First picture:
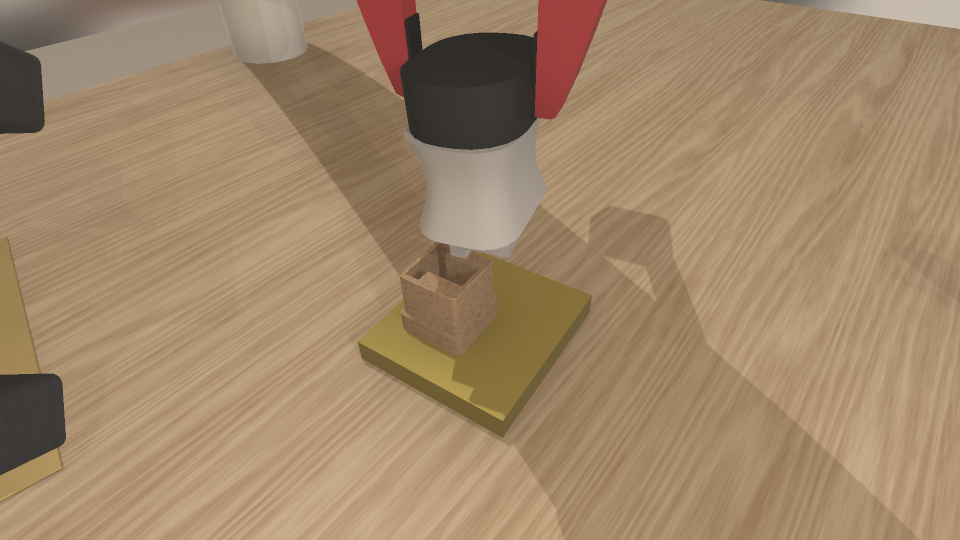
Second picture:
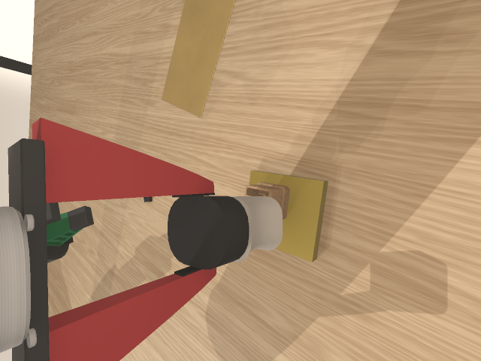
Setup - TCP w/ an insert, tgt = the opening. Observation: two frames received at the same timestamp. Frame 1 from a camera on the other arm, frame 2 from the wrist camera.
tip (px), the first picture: [488, 245]
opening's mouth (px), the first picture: [446, 267]
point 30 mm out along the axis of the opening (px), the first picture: [440, 207]
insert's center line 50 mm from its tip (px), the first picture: [480, 133]
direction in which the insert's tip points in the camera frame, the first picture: [0.06, 0.77, 0.64]
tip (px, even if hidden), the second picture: [264, 219]
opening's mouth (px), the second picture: [256, 202]
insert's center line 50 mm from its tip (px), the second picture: [224, 226]
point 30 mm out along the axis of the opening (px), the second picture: [234, 205]
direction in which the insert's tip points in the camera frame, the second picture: [0.60, 0.03, 0.80]
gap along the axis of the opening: 6 mm
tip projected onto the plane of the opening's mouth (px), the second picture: [268, 218]
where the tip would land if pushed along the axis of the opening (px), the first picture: [488, 256]

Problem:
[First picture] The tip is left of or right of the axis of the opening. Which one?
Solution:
right

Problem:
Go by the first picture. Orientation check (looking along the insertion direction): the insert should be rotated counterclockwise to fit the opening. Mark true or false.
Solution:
False

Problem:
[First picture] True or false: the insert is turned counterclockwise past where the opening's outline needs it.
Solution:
True

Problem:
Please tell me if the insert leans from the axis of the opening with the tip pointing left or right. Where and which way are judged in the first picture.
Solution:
right

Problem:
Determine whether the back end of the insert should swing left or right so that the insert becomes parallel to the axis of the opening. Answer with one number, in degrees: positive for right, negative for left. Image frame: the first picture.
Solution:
2

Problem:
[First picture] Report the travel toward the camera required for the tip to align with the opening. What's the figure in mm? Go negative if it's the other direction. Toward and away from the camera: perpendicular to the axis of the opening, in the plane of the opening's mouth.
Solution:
6

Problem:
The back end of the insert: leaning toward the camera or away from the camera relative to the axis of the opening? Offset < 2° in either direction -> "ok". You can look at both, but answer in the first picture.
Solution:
ok
